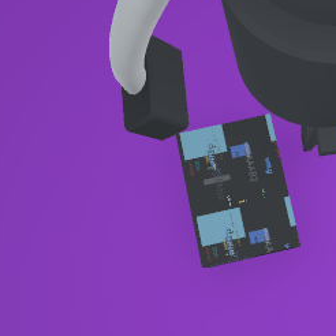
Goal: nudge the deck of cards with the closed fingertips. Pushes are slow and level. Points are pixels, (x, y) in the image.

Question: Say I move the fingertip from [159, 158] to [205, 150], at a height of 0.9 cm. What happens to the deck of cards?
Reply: It slides, and turns clockwise by about 15° (seen from above).

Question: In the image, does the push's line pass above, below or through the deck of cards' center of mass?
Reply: Above it

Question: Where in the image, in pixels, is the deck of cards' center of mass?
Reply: [238, 191]

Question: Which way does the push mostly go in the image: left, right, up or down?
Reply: right
